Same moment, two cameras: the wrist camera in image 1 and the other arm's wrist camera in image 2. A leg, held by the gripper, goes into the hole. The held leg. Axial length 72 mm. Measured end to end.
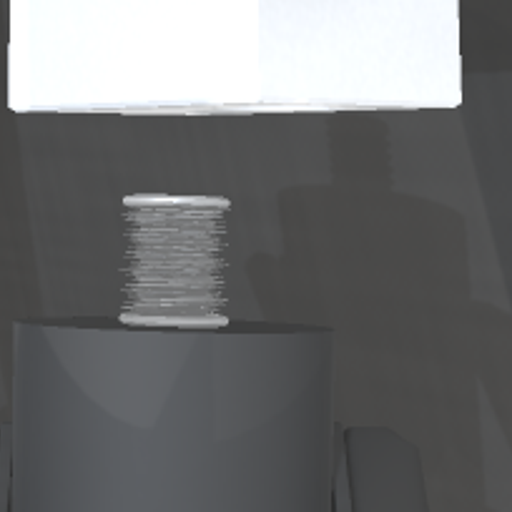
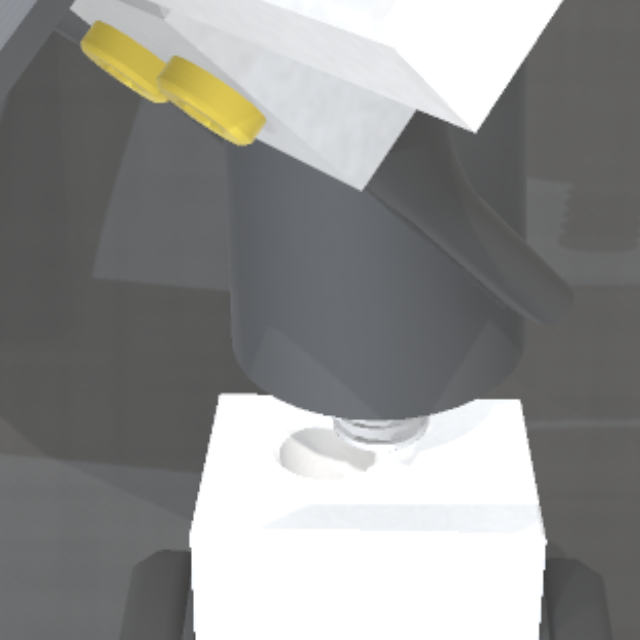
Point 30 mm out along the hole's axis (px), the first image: (282, 453)
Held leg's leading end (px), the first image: (176, 197)
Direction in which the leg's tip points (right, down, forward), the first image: [0.03, -0.98, 0.22]
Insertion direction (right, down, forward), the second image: [-0.01, 0.93, 0.37]

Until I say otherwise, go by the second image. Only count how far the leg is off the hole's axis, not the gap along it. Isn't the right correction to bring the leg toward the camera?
No

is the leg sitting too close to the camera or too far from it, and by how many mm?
too close to the camera, 7 mm
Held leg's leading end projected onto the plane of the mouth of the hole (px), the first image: (175, 108)
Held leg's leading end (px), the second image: (380, 423)
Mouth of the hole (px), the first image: (277, 108)
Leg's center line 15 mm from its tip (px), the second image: (378, 295)
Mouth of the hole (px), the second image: (327, 445)
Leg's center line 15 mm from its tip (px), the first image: (173, 371)

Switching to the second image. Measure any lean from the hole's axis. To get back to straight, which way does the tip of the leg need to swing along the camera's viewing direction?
Toward the camera

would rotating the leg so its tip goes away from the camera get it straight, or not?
no

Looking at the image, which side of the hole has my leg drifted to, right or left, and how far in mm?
Right, 6 mm

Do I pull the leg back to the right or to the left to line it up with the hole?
left
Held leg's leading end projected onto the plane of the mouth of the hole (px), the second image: (379, 488)
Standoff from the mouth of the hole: 8 mm

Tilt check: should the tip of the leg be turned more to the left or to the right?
left
